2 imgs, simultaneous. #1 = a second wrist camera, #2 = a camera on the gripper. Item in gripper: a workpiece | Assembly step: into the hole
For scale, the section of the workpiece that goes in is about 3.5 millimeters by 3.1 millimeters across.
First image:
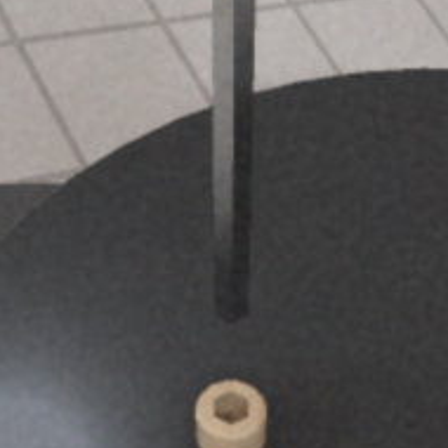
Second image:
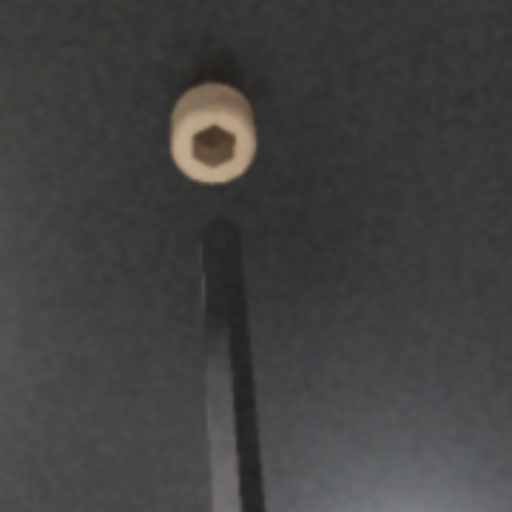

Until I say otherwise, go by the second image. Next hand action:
It's lined up and straight, so slide it straight in.
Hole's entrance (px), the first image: (231, 407)
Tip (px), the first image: (231, 309)
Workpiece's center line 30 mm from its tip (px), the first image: (233, 68)
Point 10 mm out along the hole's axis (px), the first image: (231, 351)
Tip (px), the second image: (219, 235)
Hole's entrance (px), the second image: (213, 146)
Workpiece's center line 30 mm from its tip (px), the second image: (234, 459)
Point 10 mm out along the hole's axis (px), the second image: (217, 197)
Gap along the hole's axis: 0.0167 m
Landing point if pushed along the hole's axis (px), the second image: (214, 146)
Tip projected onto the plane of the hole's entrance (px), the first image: (231, 407)
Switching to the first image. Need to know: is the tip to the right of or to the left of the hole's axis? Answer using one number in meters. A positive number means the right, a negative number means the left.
0.0000
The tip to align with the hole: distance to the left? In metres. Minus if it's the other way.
0.0000
